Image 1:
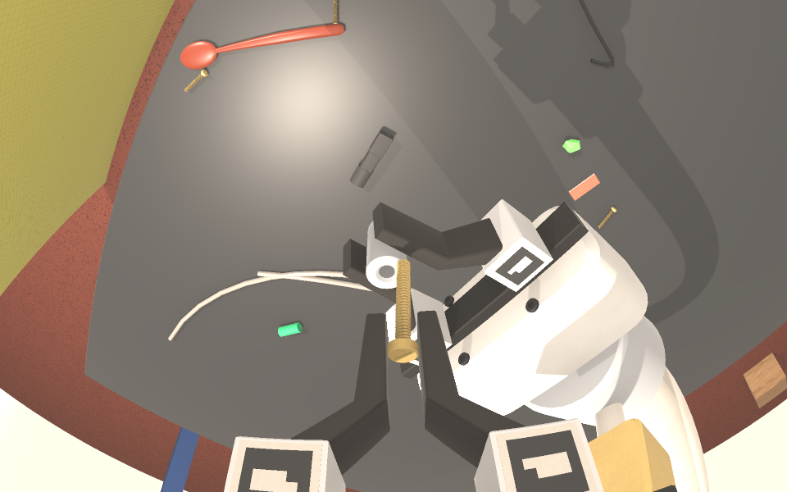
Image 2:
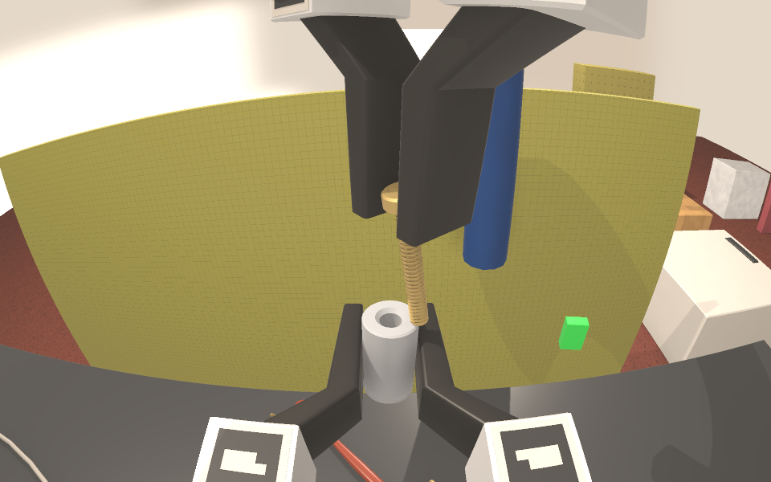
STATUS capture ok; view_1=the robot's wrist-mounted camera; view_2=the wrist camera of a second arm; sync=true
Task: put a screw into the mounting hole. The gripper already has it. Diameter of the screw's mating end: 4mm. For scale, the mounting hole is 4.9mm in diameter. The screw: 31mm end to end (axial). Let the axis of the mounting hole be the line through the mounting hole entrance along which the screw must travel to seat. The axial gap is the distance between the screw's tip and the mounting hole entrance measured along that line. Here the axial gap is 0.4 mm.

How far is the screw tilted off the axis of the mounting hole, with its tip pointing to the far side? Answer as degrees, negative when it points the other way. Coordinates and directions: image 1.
-9
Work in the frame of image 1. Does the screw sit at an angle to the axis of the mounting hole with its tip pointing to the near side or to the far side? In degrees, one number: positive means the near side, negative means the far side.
+9
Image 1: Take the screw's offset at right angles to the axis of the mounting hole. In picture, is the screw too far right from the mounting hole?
Yes
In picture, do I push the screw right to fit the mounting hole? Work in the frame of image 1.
No
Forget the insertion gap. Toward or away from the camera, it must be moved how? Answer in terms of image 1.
Away from the camera
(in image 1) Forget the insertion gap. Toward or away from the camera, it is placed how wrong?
Too much toward the camera
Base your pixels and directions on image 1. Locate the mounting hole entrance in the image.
(387, 273)
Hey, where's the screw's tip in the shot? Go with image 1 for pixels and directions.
(403, 263)
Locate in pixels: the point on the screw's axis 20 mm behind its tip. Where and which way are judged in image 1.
(403, 320)
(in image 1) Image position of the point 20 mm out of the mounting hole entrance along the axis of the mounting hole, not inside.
(388, 322)
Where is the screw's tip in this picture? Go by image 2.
(419, 319)
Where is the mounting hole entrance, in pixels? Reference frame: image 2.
(390, 317)
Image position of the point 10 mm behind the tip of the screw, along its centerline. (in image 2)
(415, 284)
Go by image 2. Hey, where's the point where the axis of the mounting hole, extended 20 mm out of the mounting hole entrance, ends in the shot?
(393, 235)
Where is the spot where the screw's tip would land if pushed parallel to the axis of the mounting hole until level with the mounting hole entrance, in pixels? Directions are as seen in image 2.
(419, 321)
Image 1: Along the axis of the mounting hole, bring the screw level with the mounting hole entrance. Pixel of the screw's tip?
(403, 262)
